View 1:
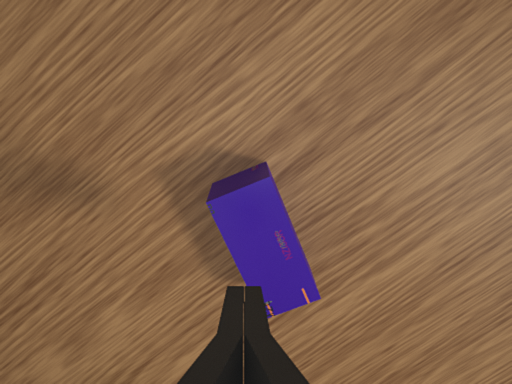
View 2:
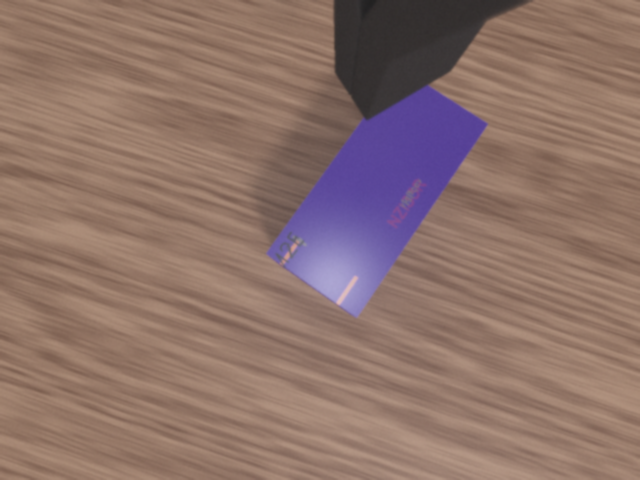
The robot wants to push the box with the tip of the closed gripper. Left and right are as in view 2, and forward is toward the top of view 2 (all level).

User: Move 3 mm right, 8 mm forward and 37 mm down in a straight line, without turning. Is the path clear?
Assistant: Yes.
